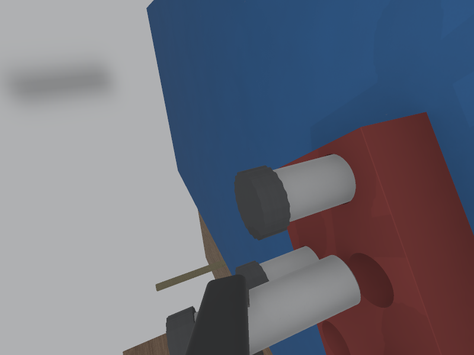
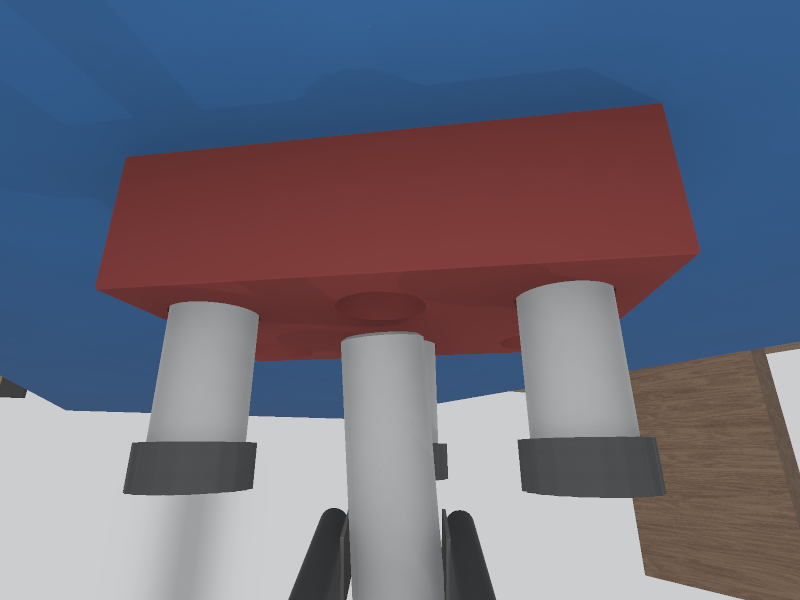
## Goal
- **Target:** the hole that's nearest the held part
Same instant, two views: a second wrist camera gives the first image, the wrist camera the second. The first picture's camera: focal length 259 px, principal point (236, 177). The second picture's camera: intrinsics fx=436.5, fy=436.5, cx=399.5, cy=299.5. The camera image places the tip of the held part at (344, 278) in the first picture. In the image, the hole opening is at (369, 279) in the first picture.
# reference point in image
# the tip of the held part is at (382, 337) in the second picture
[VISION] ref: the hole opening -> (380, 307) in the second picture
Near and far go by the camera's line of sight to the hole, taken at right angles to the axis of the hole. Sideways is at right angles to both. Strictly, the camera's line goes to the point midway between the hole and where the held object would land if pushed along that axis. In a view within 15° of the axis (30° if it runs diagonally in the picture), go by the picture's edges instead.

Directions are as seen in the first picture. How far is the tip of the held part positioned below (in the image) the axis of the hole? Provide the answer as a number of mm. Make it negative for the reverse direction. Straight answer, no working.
-5.4
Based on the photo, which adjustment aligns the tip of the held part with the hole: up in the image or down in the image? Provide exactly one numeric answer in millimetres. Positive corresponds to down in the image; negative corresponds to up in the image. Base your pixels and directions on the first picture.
5.4
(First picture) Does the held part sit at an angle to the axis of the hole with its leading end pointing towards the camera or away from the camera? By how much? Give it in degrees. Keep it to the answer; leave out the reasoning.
8 degrees towards
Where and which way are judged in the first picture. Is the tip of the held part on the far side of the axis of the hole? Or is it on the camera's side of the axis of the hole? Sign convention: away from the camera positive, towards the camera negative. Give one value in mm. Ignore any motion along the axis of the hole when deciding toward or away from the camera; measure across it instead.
8.6
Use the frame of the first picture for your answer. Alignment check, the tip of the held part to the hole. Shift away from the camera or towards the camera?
towards
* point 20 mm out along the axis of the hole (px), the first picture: (337, 294)
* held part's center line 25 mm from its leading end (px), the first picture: (303, 296)
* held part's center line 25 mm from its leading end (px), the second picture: (387, 418)
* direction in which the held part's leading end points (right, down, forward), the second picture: [-0.07, -0.98, 0.21]
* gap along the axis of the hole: 6.7 mm
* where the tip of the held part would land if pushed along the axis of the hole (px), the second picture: (382, 317)
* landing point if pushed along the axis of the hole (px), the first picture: (354, 273)
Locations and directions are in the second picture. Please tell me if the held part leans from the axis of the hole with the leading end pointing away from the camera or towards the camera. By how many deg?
7 degrees towards
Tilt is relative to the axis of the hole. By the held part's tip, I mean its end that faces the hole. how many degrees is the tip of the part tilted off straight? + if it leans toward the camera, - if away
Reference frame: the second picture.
+7°
